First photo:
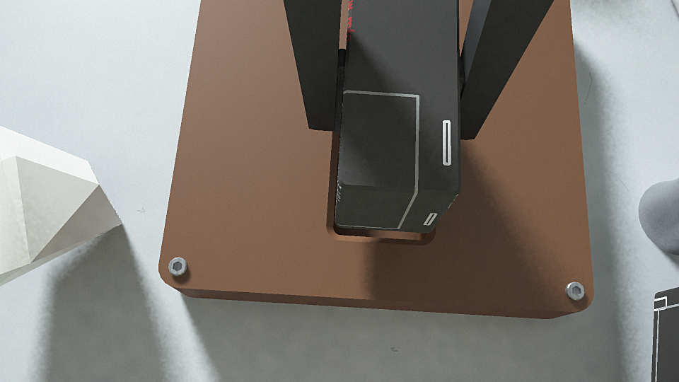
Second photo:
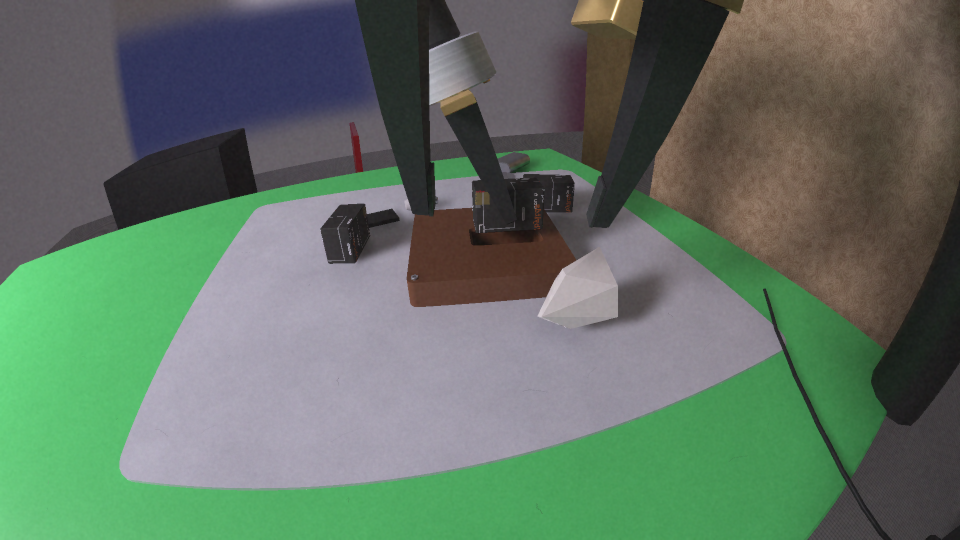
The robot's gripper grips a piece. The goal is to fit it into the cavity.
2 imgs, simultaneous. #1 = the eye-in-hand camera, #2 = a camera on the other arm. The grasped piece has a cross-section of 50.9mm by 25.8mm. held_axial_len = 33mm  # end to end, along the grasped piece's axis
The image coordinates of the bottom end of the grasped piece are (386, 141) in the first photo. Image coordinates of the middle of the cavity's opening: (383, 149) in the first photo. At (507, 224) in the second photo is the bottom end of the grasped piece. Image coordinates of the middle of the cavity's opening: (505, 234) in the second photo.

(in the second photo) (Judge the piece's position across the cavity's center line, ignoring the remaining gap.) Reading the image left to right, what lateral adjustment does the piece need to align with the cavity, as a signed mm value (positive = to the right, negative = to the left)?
-1 mm
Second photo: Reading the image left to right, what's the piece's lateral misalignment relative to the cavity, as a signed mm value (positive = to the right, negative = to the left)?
+1 mm
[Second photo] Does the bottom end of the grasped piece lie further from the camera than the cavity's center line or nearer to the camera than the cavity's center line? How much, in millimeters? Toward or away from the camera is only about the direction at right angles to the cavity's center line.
0 mm
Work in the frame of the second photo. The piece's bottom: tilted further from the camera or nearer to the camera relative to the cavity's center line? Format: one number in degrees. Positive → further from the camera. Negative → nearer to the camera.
0
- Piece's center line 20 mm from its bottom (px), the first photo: (395, 108)
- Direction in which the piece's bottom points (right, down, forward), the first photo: [-0.03, 0.32, 0.95]
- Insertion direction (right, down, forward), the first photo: [-0.03, 0.31, 0.95]
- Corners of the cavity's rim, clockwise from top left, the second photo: (471, 229), (533, 225), (541, 240), (473, 244)
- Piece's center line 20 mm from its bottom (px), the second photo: (507, 200)
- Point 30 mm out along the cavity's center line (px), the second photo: (505, 198)
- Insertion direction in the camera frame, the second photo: [0.02, 0.87, 0.50]
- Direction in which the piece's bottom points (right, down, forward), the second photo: [0.02, 0.86, 0.50]
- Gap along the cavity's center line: 9 mm
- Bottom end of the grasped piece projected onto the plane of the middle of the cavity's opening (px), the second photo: (506, 234)
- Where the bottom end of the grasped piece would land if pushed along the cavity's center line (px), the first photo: (383, 153)
